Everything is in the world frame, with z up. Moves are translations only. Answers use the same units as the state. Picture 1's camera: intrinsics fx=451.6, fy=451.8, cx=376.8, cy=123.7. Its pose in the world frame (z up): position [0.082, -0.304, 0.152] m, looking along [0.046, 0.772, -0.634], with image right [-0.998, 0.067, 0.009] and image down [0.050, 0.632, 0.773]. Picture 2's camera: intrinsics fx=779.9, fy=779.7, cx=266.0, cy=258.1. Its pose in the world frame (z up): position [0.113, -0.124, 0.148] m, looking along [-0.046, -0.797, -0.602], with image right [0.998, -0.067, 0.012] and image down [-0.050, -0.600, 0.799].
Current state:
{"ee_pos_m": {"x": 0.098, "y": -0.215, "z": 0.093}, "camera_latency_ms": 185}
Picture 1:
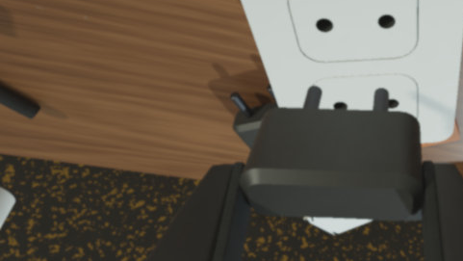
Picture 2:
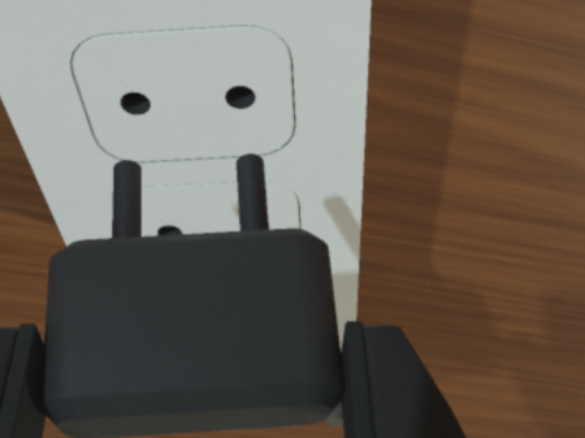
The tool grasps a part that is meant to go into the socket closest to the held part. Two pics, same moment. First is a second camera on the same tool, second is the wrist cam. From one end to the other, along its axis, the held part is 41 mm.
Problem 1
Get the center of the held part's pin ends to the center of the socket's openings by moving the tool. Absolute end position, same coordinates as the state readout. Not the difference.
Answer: {"x": 0.096, "y": -0.222, "z": 0.071}
